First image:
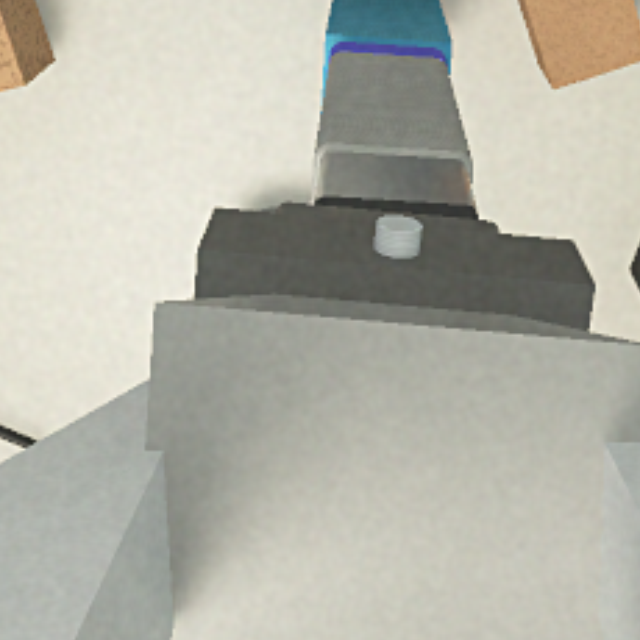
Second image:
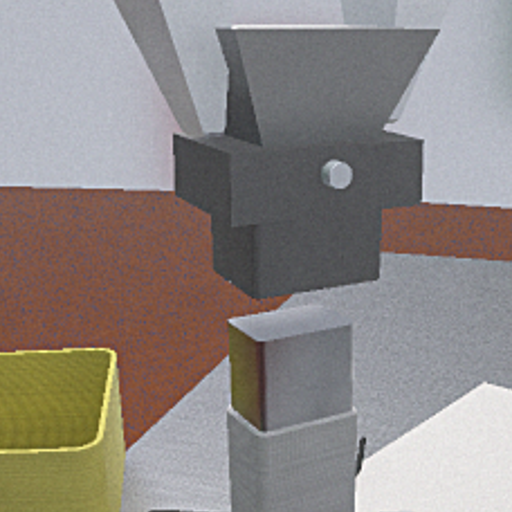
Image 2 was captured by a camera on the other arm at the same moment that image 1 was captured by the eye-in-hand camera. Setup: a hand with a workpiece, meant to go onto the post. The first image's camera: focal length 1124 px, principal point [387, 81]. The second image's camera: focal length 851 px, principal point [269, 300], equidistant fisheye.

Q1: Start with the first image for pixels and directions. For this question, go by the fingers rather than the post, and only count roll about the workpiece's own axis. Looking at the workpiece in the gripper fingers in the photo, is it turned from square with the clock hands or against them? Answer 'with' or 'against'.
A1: with

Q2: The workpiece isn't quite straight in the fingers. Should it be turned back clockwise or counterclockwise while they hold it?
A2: It should be turned back counterclockwise, 7 degrees.

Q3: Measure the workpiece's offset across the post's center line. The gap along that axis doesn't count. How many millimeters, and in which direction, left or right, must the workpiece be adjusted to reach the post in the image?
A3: 2.0 mm, right

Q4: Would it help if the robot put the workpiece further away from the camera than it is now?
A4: No

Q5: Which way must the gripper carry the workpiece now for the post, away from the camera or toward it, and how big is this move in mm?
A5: Toward the camera, 1.0 mm.

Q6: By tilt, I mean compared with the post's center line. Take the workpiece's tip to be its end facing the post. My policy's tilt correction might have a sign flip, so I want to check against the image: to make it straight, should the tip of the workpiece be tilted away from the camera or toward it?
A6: The tip should be tilted toward the camera.

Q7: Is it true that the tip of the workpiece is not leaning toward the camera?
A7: Yes

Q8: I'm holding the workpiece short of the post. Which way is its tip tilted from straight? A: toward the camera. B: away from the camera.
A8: B

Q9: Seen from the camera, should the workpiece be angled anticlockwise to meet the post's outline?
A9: Yes
